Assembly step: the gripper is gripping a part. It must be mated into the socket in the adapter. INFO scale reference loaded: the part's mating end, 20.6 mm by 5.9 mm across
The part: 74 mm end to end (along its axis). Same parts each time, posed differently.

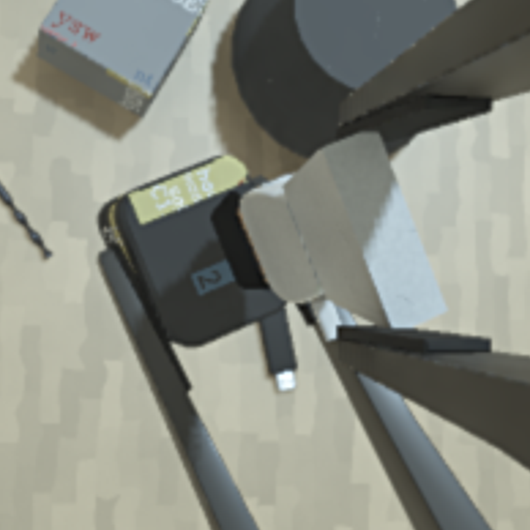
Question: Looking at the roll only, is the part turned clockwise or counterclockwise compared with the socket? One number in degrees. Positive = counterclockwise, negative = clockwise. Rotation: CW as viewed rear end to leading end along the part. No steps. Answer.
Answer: 0
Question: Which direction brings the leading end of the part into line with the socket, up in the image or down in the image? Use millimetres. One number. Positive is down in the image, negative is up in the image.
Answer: 0.4
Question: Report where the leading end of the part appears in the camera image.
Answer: [255, 241]
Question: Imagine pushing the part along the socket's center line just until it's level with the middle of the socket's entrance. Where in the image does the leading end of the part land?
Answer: [242, 243]
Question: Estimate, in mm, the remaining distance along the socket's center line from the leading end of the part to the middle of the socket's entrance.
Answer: Hard to tell from nearly end-on: probably 0 to 25 mm. A side view would help.

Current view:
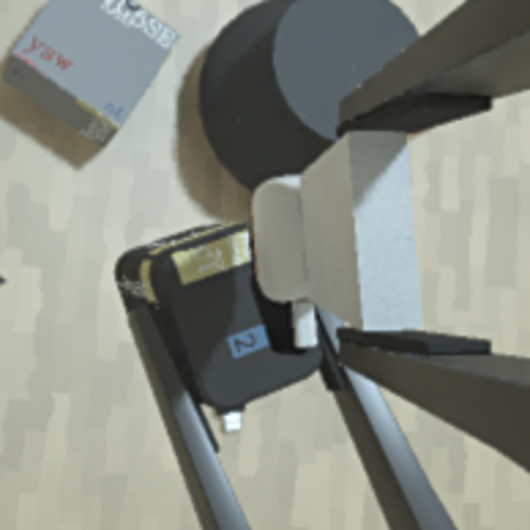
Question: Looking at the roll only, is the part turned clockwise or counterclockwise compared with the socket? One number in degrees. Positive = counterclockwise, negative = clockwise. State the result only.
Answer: -14
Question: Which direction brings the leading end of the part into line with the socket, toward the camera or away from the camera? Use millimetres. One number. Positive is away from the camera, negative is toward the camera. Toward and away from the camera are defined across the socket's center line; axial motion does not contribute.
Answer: 8.4
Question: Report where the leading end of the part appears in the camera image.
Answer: [258, 242]
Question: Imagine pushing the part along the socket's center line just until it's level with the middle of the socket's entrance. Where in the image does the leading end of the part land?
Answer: [242, 243]
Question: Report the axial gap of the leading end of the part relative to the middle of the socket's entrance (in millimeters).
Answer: 9.8
